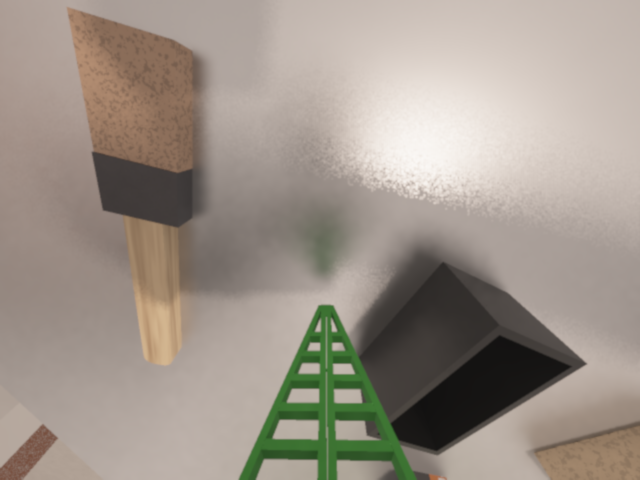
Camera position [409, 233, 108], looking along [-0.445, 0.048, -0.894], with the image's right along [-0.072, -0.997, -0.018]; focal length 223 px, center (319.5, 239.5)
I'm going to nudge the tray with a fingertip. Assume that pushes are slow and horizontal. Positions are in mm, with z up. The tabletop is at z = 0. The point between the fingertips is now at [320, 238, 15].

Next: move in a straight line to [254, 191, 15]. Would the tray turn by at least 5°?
Yes.

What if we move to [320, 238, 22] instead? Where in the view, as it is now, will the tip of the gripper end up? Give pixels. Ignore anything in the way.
[325, 316]

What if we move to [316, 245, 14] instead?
[315, 312]

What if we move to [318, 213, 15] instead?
[372, 308]

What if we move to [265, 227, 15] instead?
[347, 369]
